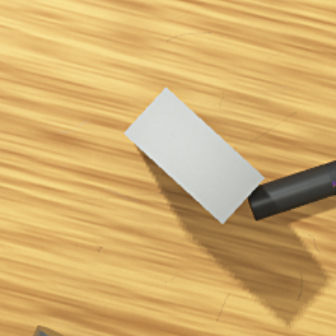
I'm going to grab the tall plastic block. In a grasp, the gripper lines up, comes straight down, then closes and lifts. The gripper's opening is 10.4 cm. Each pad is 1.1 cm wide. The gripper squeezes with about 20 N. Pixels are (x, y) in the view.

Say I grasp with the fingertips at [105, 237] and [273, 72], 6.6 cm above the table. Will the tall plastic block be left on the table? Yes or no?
No
